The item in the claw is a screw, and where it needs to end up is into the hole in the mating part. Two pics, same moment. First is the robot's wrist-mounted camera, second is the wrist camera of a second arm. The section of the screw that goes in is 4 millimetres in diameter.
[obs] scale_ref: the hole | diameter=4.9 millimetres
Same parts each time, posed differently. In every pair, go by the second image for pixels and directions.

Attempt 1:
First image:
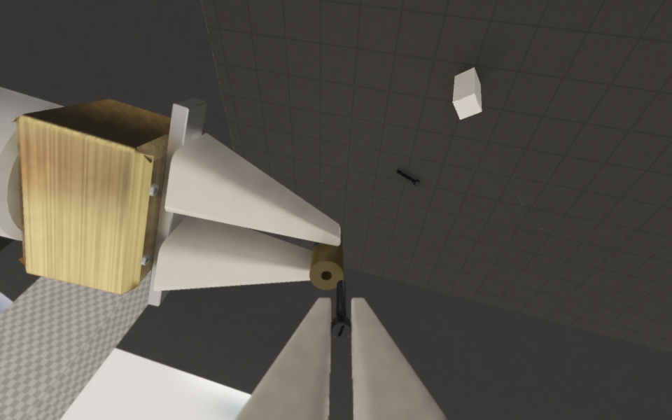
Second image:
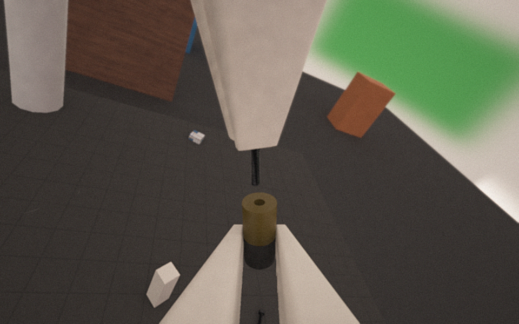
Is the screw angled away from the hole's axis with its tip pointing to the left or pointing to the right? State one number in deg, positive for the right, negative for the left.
0
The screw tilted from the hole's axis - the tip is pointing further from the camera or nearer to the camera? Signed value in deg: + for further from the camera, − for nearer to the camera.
0
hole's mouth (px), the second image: (259, 202)

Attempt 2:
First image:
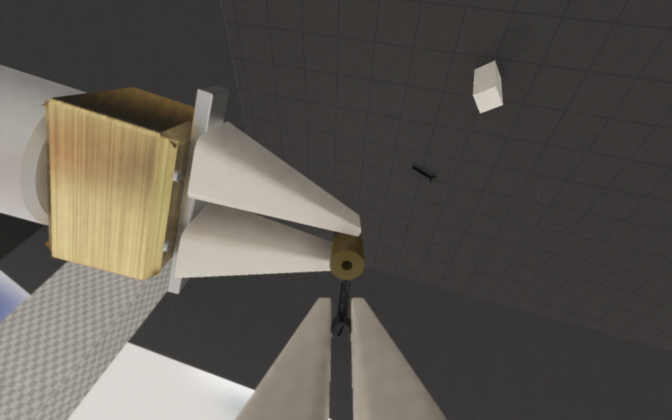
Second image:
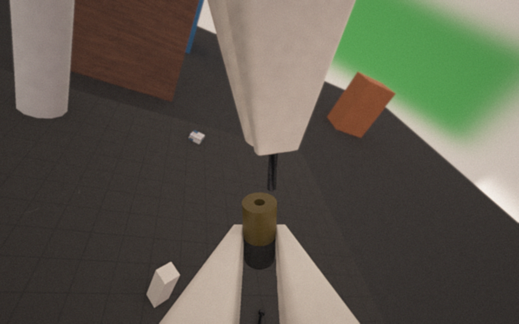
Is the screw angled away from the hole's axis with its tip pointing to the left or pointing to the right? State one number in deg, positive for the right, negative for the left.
-1
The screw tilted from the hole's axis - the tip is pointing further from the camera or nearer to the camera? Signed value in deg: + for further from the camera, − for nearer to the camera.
2
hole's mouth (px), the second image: (259, 202)

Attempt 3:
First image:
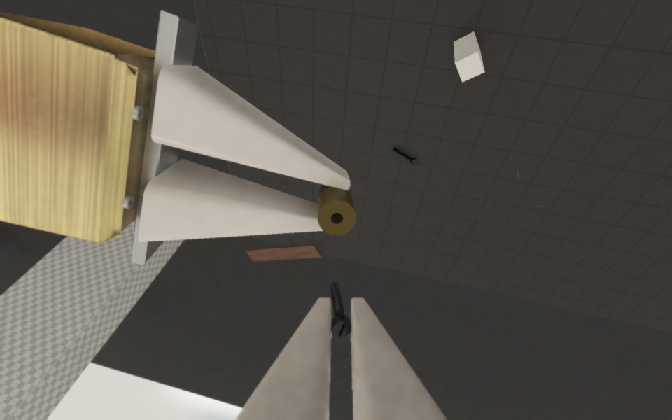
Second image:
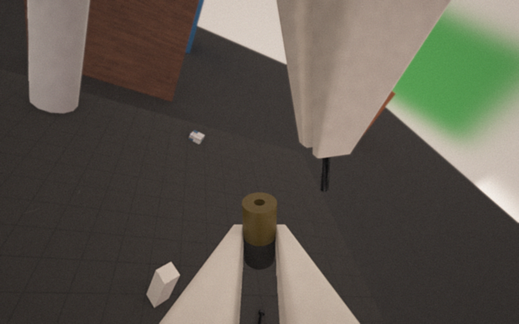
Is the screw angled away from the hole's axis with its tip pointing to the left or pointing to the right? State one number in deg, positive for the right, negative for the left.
3
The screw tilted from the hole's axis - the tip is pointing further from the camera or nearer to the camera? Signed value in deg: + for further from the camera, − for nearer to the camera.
-2
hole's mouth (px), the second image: (259, 202)
